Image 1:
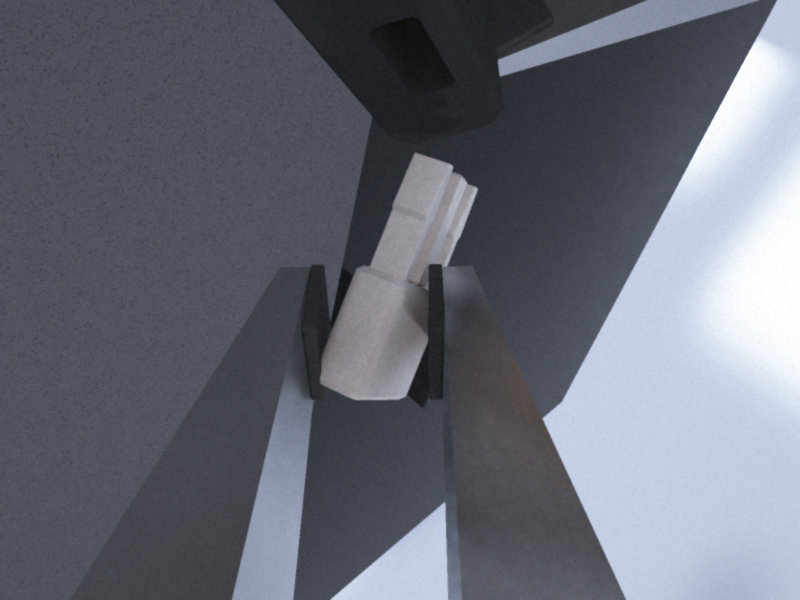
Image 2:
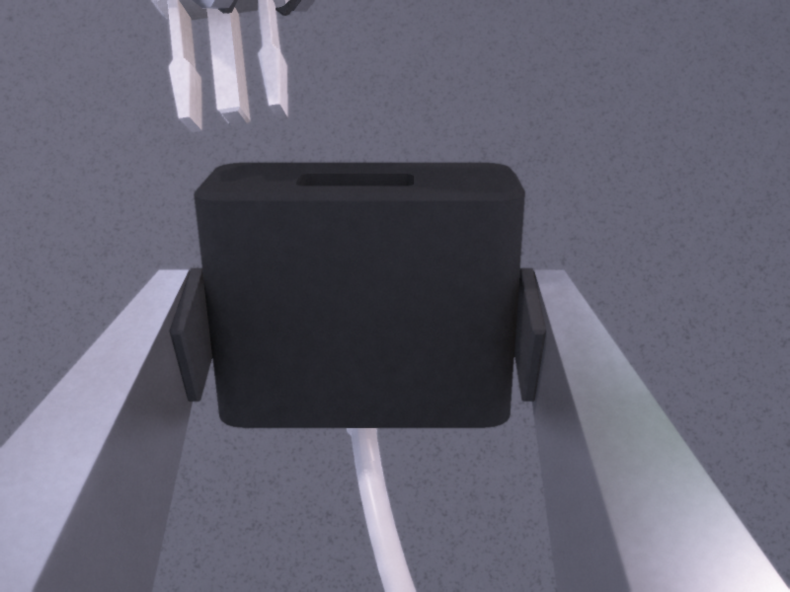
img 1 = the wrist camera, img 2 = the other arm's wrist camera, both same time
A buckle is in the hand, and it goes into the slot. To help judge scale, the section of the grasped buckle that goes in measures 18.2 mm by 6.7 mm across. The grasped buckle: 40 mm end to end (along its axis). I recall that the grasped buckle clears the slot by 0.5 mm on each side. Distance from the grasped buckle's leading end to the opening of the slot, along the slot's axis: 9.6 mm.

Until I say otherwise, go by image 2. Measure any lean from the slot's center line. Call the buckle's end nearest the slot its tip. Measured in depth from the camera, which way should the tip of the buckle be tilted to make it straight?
Away from the camera
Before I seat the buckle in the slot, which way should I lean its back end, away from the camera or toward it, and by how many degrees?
Toward the camera, by 32 degrees.
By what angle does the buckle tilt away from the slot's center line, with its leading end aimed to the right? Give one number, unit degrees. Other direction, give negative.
3
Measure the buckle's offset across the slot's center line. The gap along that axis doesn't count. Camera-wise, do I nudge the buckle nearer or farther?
nearer
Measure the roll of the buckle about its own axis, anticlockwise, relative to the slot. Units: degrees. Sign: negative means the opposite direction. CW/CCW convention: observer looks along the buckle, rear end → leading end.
-1
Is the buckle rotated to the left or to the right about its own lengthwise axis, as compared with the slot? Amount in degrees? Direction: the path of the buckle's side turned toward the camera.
left, 1 deg
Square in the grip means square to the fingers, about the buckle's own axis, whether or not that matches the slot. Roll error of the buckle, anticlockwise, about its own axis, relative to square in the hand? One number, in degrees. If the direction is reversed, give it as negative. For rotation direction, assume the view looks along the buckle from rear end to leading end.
22
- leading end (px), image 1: [447, 171]
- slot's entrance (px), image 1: [414, 59]
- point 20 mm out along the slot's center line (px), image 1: [425, 180]
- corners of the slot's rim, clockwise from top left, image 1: [365, 30], [416, 14], [457, 84], [412, 96]
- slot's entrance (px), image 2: [355, 179]
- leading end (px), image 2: [234, 118]
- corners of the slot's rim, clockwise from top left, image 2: [300, 173], [413, 173], [414, 186], [294, 186]
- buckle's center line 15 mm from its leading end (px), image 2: [225, 31]
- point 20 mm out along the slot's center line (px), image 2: [352, 52]
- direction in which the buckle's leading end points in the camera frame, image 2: [0.13, 0.98, -0.12]
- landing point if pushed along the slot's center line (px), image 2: [239, 176]
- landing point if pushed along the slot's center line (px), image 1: [442, 121]
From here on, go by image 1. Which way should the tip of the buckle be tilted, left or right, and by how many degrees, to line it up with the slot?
Left, 27 degrees
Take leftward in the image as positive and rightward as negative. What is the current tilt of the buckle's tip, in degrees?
-27°
